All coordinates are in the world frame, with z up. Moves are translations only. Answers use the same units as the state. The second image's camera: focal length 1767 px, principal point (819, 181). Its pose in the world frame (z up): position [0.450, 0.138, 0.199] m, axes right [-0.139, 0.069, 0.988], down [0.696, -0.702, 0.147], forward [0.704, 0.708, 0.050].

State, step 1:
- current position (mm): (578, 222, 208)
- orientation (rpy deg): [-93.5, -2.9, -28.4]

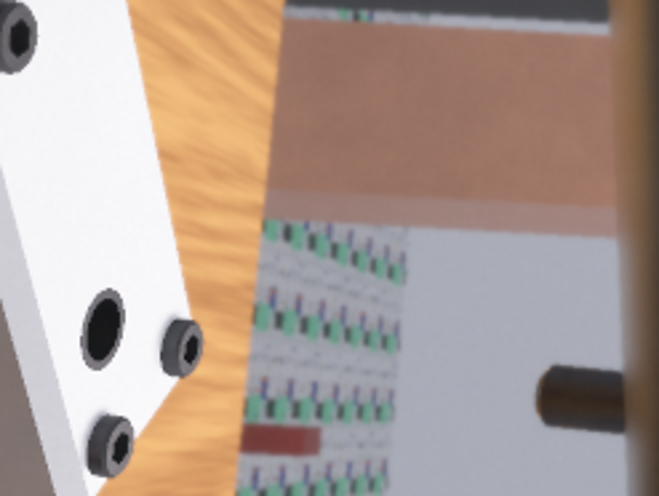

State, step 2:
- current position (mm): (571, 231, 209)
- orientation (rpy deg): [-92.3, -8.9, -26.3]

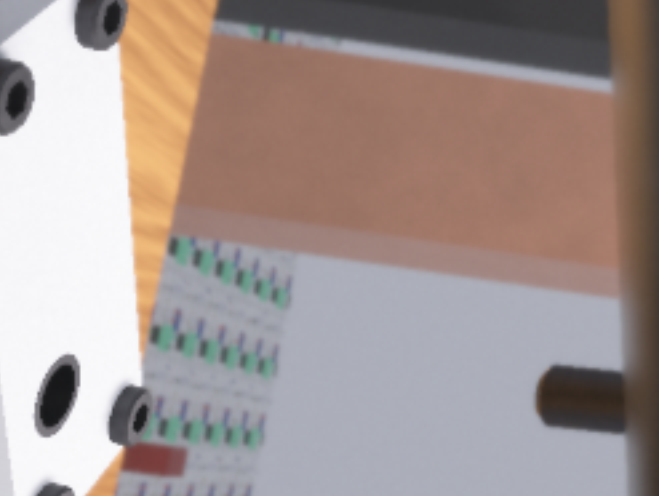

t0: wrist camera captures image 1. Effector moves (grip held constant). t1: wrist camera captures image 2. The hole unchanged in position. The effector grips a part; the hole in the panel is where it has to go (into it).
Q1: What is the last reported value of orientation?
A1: [-92.3, -8.9, -26.3]

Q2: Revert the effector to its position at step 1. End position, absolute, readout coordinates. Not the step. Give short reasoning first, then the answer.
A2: Now at (571, 231, 209)
Move by (7, -9, -1)
x: 571 + 7 = 578
y: 231 - 9 = 222
z: 209 - 1 = 208
Final answer: (578, 222, 208)

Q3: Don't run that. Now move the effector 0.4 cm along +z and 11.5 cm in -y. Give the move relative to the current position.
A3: (0, -115, 4)
